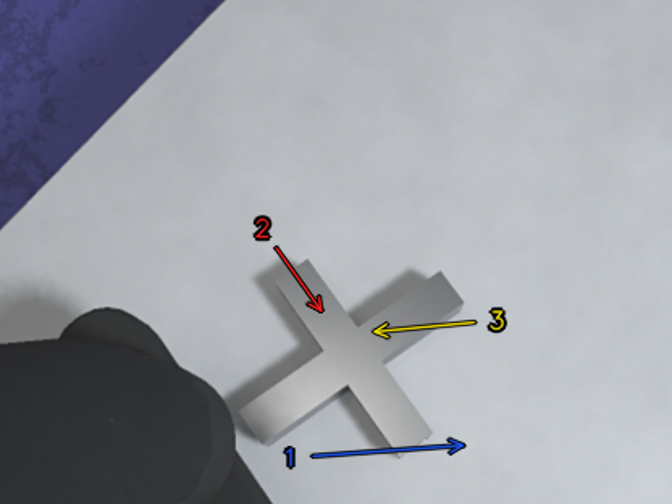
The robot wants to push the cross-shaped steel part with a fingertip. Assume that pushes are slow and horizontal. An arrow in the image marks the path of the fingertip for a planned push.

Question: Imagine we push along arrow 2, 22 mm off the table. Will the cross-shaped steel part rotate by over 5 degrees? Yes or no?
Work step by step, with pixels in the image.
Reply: The push goes from [276, 247] to [321, 310].
In the image, it goes mostly down.
The center of mass is at [353, 359].
The push's line passes through the center of mass.
Pushing down, through the center of mass, slides it with almost no turn.
Answer: No
